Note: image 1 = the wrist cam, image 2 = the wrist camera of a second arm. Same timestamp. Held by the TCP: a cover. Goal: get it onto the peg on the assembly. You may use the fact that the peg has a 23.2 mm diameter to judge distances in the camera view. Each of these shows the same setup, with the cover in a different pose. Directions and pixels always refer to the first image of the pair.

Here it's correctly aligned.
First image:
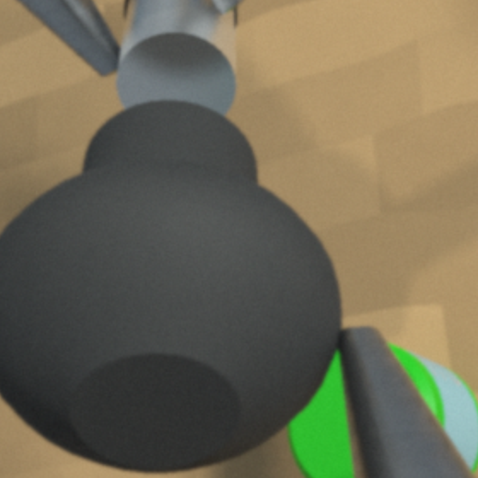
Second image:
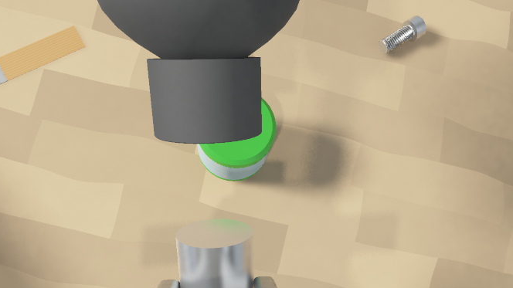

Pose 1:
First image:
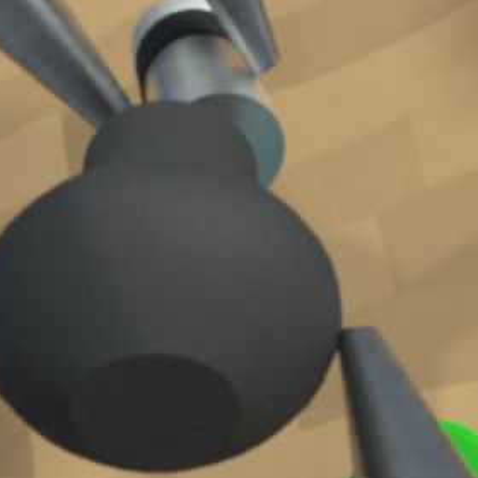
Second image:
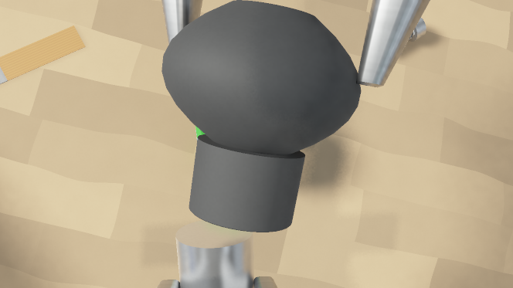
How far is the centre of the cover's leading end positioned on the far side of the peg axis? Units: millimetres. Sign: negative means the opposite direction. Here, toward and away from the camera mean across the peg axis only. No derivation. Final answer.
-2.5

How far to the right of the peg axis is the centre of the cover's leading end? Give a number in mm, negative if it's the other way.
-9.5

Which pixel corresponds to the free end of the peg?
[222, 152]

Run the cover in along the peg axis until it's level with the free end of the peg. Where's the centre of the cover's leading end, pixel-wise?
[167, 153]

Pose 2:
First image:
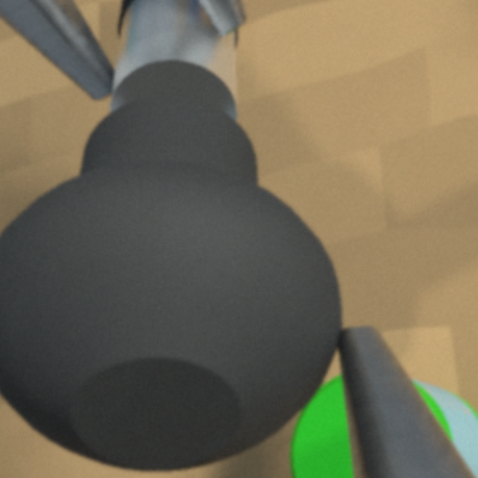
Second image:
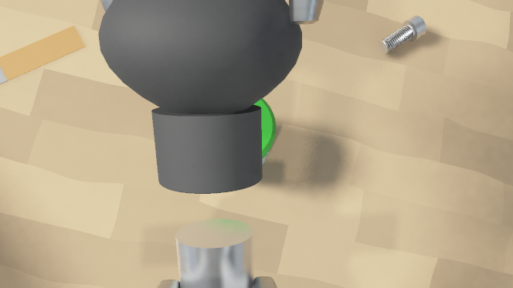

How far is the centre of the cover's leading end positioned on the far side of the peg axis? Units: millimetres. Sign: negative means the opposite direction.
-0.1

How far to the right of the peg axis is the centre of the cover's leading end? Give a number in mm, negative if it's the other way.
0.0

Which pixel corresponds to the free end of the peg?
[173, 114]

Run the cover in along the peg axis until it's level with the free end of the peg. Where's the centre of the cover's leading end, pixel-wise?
[173, 114]

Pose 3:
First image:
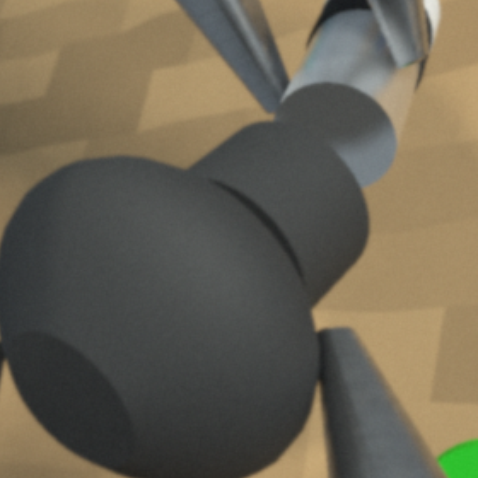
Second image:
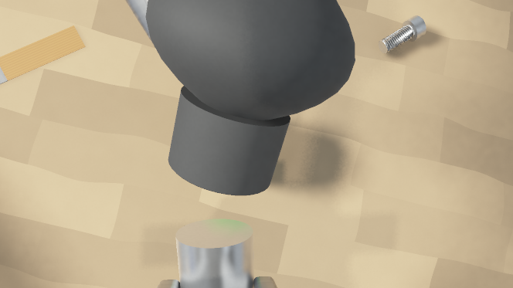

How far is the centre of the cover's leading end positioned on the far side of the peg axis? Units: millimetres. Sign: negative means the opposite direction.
1.3

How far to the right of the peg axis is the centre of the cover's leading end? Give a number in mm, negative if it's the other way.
-2.5

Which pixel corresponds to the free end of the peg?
[333, 138]

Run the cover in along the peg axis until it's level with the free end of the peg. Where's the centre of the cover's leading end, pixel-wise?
[318, 138]
